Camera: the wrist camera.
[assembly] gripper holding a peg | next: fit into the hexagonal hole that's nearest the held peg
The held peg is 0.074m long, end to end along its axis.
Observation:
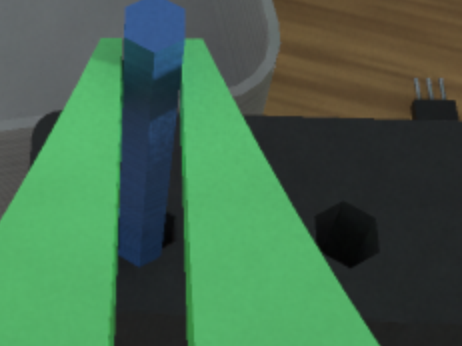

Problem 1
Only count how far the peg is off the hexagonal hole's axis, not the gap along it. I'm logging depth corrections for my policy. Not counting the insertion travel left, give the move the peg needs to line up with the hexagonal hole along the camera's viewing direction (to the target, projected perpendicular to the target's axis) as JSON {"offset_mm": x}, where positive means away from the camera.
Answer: {"offset_mm": 3.6}
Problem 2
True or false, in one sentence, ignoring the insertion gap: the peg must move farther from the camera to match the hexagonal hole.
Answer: True, it must move farther from the camera.
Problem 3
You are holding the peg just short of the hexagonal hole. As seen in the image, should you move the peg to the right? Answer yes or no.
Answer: Yes
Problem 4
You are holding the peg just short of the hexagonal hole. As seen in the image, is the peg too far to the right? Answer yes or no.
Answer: No
